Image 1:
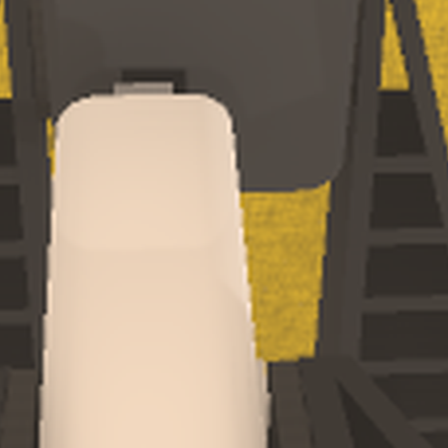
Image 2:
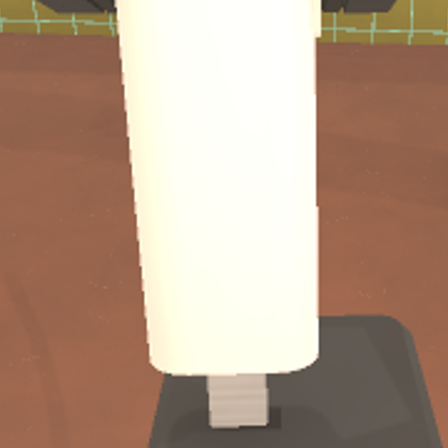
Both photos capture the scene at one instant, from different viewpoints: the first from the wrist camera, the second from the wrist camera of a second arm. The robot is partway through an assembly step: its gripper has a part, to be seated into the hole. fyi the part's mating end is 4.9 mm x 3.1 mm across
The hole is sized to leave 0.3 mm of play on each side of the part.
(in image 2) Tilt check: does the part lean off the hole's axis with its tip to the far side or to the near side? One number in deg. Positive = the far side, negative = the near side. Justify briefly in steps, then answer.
Tip at (239, 417)
30 mm back along its center line: (221, 73)
If it were straight, that would be at (220, 78)
The difference has a component of 4.9 px to the far side
At about 2.88 px/mm, that's 4.9 / 2.88 = 1.7 mm
Its back end leans asin(1.7 / 30) = 3° that way, so its tip points to the near side
=> -3

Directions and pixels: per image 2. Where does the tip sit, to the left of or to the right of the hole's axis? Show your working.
Tip at (239, 417), hole at (250, 418)
Gap along the axis ≈ 0.6 mm
Pushed straight in, it lands at (240, 423)
Its miss has a component of 10.6 px left
Scale that way ≈ 11.17 px/mm
Offset = 10.6 / 11.17 = 0.9 mm
=> left

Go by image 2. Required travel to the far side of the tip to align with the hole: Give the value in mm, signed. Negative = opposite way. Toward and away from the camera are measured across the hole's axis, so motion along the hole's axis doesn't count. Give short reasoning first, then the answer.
Image 2: tip at (239, 417), hole at (250, 418)
Image 1: tip at (143, 97), hole at (154, 85)
Let g be the gap along the axis, d the offset away from image 2's camera, and s the offset to the right in image 2
s ≈ -0.9 mm
In image 2 it looks 0.1 mm out along the axis: 0.84 g + 0.55 d = 0.1
In image 1 it looks 0.9 mm out along the axis: 0.63 g - 0.78 d - 0.04 s = 0.9
Solving: g = 0.6 mm, d = -0.7 mm
=> 0.7
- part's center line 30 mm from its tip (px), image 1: (150, 356)
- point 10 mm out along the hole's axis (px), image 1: (156, 164)
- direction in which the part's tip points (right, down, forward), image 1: [-0.06, -0.61, 0.79]
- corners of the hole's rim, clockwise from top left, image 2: (220, 408), (281, 406), (281, 428), (218, 430)
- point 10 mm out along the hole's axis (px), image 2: (245, 320)
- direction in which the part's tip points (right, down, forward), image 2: [0.00, 0.91, 0.41]
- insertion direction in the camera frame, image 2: [-0.01, 0.89, 0.46]
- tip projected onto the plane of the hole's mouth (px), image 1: (143, 92)

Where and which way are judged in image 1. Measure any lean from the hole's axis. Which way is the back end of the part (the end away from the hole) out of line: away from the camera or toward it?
Toward it

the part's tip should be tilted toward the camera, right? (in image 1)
yes
